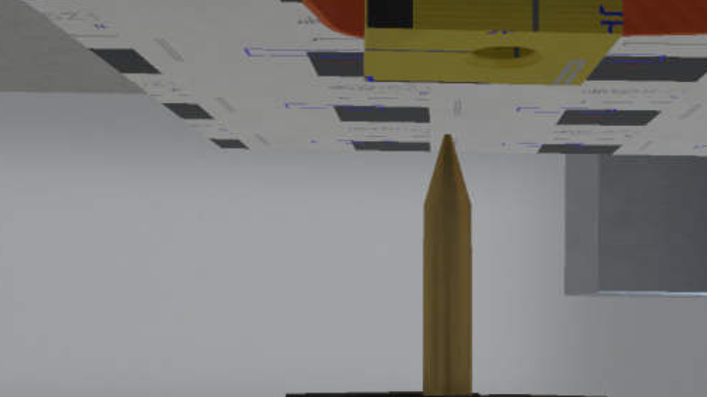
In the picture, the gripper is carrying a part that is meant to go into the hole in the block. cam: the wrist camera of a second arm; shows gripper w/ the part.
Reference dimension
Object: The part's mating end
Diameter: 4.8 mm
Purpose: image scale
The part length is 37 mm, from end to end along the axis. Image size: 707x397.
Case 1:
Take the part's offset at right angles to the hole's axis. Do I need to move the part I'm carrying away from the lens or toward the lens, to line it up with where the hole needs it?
I need to move it away from the lens.
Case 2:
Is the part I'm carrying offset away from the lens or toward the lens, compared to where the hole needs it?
It's offset toward the lens.
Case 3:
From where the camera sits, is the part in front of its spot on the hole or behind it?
in front
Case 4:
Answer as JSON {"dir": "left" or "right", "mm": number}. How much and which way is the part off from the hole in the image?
{"dir": "left", "mm": 5.7}
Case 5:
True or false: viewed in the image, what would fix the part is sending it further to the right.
True
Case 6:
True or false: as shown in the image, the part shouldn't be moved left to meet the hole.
True
